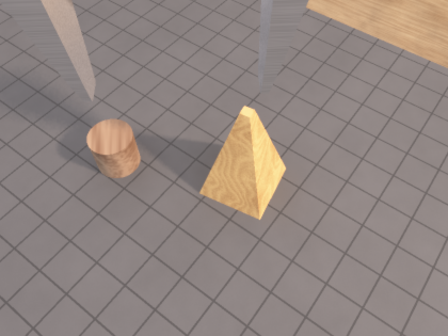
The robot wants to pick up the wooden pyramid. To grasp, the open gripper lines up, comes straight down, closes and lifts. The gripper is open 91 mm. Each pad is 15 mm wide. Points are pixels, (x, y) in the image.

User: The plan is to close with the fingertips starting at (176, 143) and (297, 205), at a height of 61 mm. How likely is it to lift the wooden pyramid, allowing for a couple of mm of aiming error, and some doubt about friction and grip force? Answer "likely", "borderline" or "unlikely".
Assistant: unlikely
